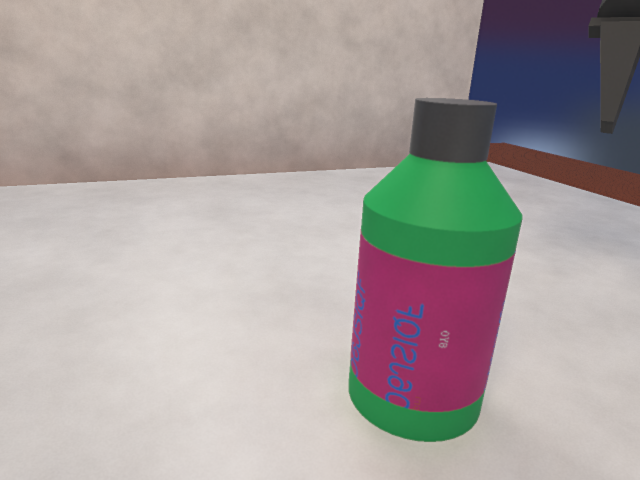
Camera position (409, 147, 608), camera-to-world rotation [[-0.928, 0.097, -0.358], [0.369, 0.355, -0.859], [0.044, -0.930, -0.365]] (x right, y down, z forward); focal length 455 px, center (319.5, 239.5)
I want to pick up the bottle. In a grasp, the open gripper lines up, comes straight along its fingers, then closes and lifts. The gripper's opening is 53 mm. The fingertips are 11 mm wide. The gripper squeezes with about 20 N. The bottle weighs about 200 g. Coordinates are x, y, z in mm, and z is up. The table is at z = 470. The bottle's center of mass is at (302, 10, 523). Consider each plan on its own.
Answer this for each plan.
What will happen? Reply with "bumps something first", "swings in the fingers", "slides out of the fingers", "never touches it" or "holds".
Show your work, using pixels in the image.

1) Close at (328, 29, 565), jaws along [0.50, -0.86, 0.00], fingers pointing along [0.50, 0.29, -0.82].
Open fingertips: (344, 192) and (494, 228)
Their height above the table: 95 mm
Way in: clear.
The fingers overlap it by 43 mm from their tips.
Width at the pads: 27 mm
Once gripped, the pads press on it head-on.
Weight: about 200 g
Center of mass: (427, 288)
The pads can hold that.
Answer: holds

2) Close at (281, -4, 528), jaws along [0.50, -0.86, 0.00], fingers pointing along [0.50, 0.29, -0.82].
Open fingertips: (400, 243) and (512, 276)
Their height above the table: 58 mm
Way in: clear.
The fingers overlap it by 15 mm from their tips.
They meet a corner or a slope.
That's too steep for friction to hold.
Answer: slides out of the fingers

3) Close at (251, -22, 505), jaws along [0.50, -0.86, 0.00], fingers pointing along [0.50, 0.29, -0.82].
Open fingertips: (423, 264) and (521, 295)
Their height above the table: 35 mm
Way in: clear.
Between the pads: nothing. They close 32 mm to the side of it.
Answer: never touches it

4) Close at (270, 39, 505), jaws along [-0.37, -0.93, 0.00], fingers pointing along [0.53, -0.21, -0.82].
Open fingertips: (565, 395) and (506, 315)
Their height above the table: 35 mm
Way in: clear.
Between the pads: nothing. They close 8 mm to the side of it.
Answer: never touches it

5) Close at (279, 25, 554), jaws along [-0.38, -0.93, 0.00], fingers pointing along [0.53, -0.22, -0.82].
Open fingertips: (547, 252) and (491, 204)
Their height above the table: 84 mm
Way in: clear.
The fingers overlap it by 5 mm from their tips.
They meet a corner or a slope.
That's too steep for friction to hold.
Answer: slides out of the fingers

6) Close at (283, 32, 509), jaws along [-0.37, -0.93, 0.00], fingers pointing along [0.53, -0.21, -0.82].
Open fingertips: (526, 381) and (476, 303)
Their height above the table: 39 mm
Way in: a finger hits the bottle at (479, 286).
Answer: bumps something first
